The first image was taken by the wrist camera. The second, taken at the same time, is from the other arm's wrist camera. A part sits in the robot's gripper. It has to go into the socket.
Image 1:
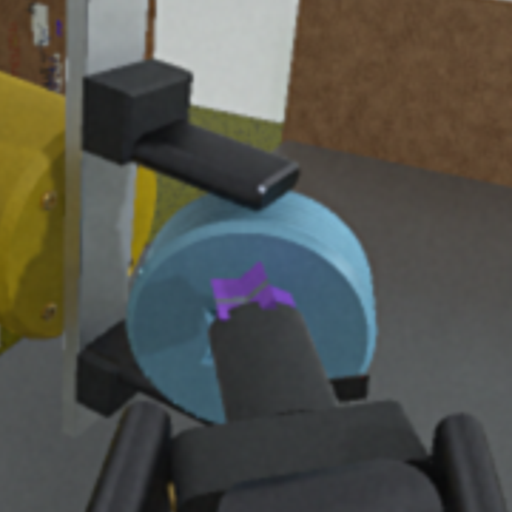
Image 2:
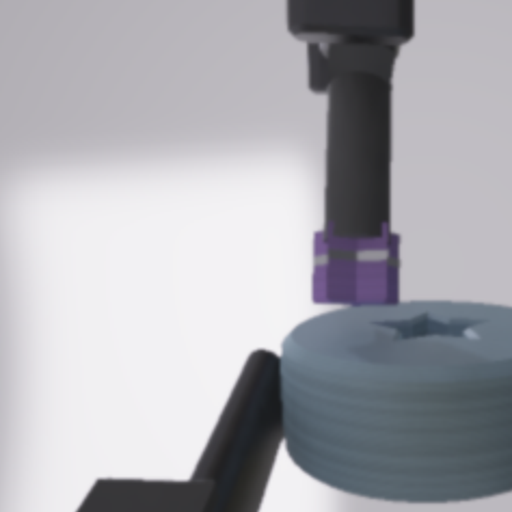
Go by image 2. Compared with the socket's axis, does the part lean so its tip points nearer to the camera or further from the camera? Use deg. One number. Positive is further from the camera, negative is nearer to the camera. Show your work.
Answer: If it were straight, the part would be seen about 79° from end-on
It's seen about 94° from end-on
Its rear end leans 94 - 79 = 15° further from the camera, so its tip points nearer to the camera
Answer: -15
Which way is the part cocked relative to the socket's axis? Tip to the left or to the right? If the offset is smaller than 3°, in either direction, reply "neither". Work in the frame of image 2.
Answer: neither
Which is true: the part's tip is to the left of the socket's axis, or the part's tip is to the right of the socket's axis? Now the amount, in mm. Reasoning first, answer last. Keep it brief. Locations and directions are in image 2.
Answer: Tip at (355, 303), socket at (432, 325)
Gap along the axis ≈ 5.2 mm
Pushed straight in, it lands at (356, 328)
Its miss has a component of 75.7 px to the left
Scale that way ≈ 4.76 px/mm
Offset = 75.7 / 4.76 = 15.9 mm
Answer: left, 15.9 mm
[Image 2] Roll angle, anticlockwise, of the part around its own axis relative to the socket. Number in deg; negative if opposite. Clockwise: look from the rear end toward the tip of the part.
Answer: 4
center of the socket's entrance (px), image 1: (248, 341)
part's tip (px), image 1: (246, 296)
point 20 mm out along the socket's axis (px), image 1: (239, 393)
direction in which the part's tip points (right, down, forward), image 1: [-0.24, -0.53, 0.81]
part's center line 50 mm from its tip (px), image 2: (360, 77)
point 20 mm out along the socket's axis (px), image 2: (431, 231)
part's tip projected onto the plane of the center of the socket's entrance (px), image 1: (249, 284)
